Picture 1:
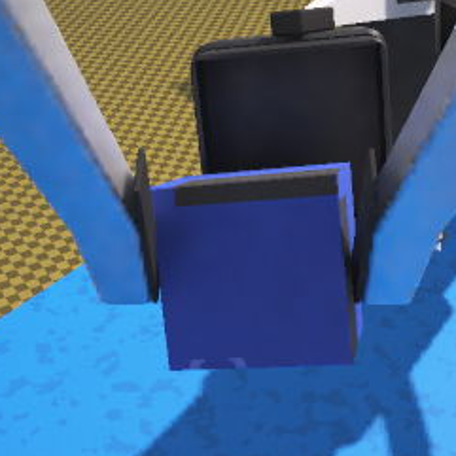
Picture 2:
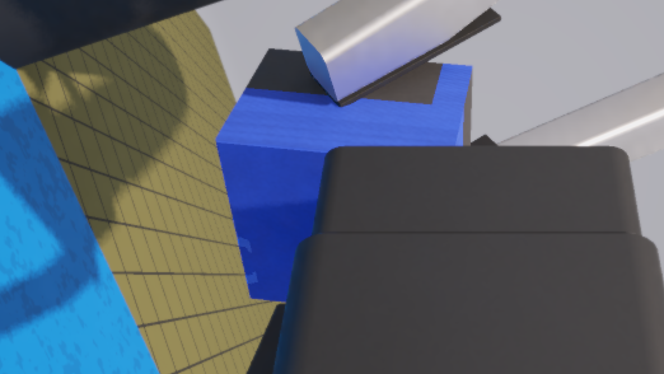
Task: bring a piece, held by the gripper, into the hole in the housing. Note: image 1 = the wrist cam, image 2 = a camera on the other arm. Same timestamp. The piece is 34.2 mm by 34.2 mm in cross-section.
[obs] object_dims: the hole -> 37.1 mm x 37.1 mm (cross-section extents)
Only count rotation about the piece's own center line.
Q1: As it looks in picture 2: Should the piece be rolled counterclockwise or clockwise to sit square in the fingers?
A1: Counterclockwise
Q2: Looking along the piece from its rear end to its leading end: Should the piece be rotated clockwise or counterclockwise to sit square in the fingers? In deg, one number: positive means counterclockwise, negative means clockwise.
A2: -6
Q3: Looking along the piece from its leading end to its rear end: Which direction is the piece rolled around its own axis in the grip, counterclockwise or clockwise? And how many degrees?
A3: 6° clockwise
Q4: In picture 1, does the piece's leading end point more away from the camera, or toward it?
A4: Away
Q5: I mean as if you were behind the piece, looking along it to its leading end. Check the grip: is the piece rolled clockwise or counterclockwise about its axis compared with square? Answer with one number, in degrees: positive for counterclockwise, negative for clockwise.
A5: 6
